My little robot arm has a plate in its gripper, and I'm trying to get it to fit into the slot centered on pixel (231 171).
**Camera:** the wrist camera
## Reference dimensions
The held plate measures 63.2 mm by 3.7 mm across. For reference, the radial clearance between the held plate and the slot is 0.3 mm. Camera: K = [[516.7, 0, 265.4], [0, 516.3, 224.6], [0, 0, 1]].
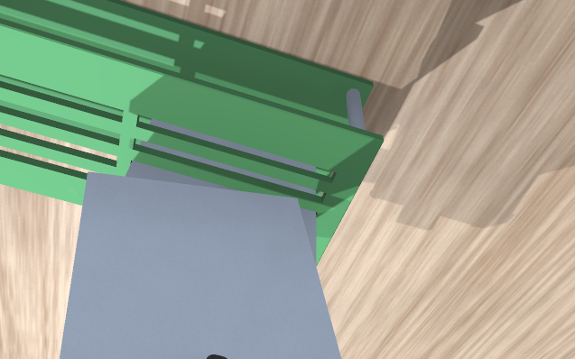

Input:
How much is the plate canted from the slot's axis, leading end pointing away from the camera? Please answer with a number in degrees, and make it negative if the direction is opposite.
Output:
-1

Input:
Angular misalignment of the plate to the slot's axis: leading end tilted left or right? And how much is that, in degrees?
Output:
13° left

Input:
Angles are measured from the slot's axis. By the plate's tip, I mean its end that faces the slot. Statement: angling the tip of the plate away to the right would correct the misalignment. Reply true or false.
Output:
true

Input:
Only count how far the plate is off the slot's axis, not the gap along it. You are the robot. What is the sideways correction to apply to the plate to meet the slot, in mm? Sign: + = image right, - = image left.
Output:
+9 mm

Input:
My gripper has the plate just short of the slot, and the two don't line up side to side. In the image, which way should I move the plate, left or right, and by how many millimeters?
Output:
Right, 9 mm

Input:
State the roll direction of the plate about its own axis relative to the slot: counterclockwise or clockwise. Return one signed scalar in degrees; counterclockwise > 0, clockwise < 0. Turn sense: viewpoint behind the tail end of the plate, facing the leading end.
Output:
0

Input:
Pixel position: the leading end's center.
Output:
x=197, y=189

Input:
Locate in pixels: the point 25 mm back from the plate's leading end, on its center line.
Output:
x=202, y=251

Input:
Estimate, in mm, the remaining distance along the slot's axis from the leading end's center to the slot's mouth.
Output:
13 mm

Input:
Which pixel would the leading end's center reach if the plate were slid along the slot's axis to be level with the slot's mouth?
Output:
x=204, y=164

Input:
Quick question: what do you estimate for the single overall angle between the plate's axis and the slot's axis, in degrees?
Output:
13
